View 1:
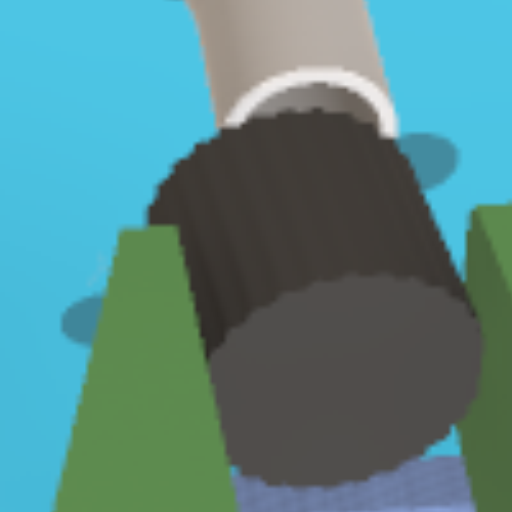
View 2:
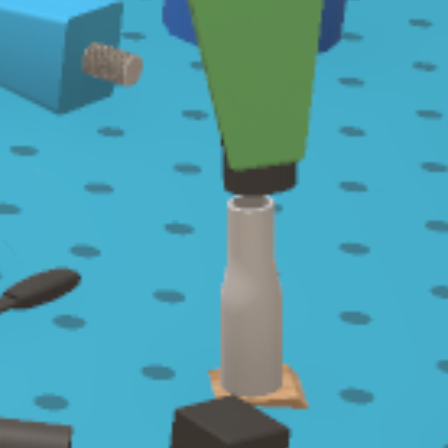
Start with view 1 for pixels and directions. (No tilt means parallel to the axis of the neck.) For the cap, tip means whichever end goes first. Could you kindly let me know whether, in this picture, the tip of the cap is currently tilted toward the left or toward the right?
The tip is tilted toward the left.

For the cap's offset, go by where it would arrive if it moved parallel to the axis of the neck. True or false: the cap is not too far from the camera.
False

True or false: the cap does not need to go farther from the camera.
True

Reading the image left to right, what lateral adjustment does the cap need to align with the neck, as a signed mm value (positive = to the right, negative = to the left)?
+2.8 mm

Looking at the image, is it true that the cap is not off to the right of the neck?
Yes

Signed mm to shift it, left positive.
-2.8 mm
